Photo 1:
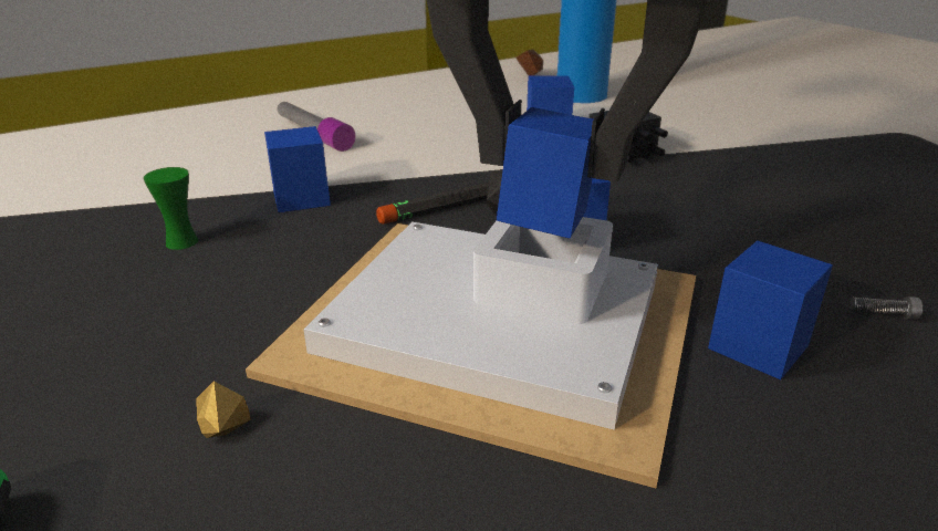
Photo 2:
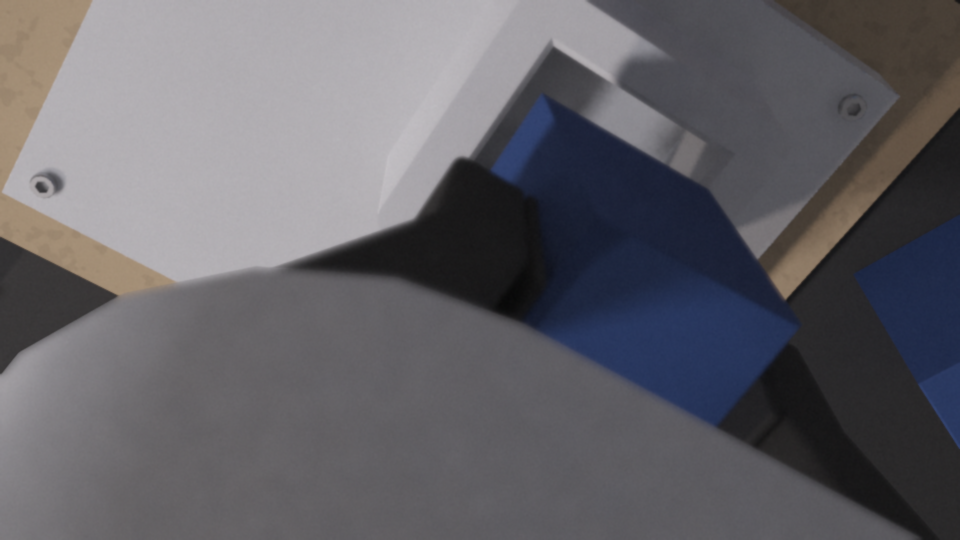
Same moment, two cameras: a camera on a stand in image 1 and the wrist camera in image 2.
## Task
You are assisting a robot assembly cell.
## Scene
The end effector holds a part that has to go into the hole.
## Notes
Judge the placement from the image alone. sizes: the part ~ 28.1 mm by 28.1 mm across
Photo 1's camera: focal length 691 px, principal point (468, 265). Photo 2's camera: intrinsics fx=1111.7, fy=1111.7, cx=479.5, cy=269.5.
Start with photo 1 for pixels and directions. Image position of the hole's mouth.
(545, 237)

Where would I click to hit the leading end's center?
(542, 216)

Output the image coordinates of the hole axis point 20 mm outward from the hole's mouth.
(548, 189)

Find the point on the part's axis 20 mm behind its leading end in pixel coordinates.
(550, 167)

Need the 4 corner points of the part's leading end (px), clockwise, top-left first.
(517, 196), (585, 212), (570, 239), (496, 221)

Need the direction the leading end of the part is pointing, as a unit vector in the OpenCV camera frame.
[-0.10, 0.88, 0.47]

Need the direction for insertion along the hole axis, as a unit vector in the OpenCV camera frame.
[0.00, 0.87, 0.50]

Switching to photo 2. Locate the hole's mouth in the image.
(580, 184)

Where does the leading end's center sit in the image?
(569, 223)

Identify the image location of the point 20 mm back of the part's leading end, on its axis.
(597, 294)

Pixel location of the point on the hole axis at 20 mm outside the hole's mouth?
(592, 249)

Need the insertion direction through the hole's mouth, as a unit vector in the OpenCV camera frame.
[0.00, -0.49, 0.87]

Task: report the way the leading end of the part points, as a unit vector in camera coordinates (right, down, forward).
[-0.11, -0.48, 0.87]

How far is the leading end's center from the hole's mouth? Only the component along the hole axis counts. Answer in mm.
9.8 mm

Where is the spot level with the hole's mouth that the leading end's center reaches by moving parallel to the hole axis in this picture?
(564, 193)

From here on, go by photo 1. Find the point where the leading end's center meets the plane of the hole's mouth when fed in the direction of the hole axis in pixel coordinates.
(541, 239)

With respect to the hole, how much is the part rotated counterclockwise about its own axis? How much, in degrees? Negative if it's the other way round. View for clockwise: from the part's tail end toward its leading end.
0

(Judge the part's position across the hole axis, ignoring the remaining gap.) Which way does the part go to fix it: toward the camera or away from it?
Away from the camera, 2.0 mm.

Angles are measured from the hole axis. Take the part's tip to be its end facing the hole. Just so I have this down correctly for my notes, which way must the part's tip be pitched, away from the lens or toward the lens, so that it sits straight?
Away

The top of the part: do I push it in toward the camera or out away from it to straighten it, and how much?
In toward the camera, 3 degrees

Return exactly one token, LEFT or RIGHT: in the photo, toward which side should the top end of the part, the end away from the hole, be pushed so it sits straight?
LEFT
